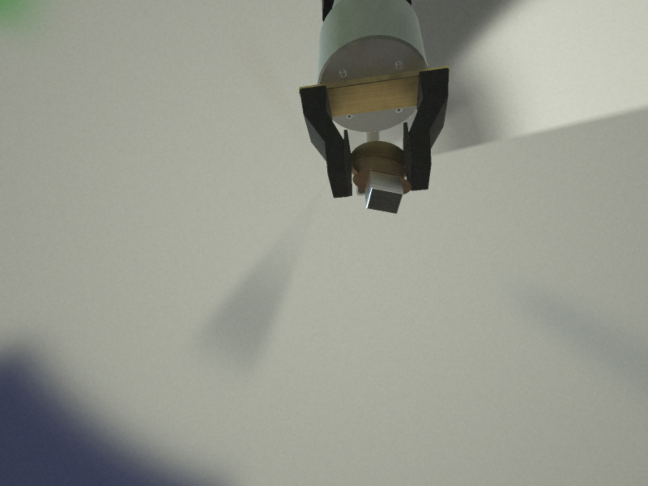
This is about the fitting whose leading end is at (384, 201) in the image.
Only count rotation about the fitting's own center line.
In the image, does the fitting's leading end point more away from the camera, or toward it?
toward
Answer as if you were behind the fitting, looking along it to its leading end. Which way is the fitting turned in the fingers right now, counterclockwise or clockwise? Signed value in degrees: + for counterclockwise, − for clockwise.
18
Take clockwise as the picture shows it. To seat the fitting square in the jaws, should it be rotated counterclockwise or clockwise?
counterclockwise
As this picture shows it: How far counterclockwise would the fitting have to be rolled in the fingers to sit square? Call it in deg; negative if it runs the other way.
18
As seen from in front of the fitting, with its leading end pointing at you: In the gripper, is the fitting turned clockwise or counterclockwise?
clockwise
